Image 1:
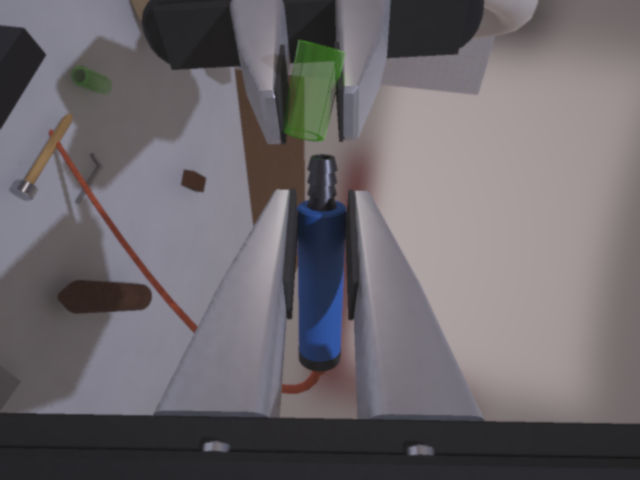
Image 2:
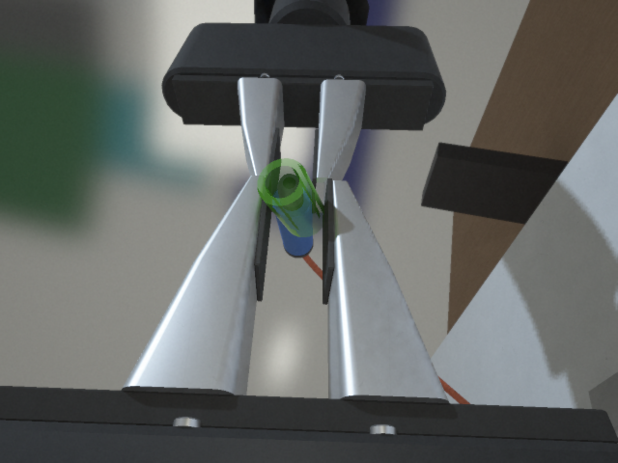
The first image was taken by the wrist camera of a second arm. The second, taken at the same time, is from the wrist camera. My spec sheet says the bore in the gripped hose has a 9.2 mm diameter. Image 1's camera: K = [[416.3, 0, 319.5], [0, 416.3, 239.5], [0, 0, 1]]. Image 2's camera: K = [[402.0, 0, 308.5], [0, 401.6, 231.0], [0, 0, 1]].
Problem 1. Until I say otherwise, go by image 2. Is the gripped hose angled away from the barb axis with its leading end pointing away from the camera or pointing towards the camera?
towards
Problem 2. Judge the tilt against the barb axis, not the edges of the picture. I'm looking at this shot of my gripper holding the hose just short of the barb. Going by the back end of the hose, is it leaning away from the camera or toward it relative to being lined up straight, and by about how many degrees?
Away from the camera, 3°
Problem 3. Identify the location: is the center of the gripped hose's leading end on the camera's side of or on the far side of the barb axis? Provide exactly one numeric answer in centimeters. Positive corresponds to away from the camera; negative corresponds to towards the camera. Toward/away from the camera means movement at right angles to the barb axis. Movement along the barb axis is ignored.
-1.40
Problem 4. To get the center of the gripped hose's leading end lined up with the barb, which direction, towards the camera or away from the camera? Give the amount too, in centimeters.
1.40 cm away
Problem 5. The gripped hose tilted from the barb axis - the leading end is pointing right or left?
right
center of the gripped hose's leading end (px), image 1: [303, 134]
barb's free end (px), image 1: [322, 157]
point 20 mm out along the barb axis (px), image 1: [323, 80]
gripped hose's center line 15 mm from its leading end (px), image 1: [314, 83]
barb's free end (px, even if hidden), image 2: [289, 182]
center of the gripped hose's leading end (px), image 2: [305, 217]
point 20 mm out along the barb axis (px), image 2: [284, 152]
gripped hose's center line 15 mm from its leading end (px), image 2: [292, 197]
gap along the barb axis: 0.35 cm
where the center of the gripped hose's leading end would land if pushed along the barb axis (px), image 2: [305, 221]
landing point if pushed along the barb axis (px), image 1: [303, 146]
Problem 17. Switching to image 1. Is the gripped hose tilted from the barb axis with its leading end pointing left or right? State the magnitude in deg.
12° left
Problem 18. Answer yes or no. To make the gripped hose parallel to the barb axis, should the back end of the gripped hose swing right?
no
